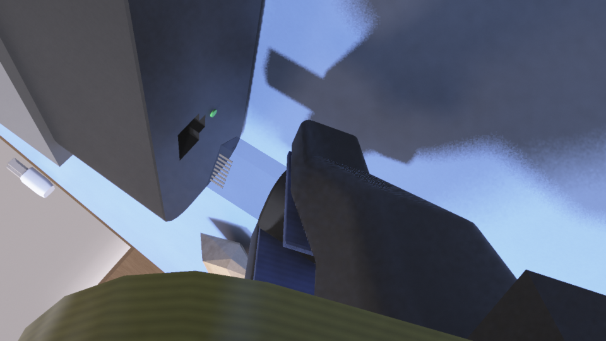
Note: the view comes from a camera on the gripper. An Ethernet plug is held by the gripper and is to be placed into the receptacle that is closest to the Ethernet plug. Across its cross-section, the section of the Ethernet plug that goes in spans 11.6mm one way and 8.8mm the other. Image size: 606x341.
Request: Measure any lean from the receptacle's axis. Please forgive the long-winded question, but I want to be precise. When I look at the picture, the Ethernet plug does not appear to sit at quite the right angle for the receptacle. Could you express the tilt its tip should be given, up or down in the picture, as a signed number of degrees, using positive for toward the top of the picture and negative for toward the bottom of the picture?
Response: +3°
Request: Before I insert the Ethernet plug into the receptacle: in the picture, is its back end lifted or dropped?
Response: Lifted
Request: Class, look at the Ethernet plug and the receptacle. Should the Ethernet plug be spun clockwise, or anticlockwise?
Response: anticlockwise
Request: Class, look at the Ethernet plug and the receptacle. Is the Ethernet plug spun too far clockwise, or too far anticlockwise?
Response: clockwise
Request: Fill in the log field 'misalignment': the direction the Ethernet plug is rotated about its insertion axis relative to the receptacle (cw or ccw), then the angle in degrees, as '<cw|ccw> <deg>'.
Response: cw 32
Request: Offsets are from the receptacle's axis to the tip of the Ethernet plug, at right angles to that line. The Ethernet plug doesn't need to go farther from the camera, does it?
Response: No, it doesn't.
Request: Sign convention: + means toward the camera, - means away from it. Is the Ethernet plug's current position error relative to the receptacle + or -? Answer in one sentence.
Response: The error is -.
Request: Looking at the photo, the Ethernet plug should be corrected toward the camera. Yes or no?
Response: Yes
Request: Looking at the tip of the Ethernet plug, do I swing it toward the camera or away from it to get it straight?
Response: Toward
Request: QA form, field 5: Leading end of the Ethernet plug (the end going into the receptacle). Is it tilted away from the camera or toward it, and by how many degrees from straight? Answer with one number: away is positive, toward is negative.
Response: 5°
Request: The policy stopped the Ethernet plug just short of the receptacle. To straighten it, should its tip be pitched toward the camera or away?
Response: Its tip should be pitched toward the camera.
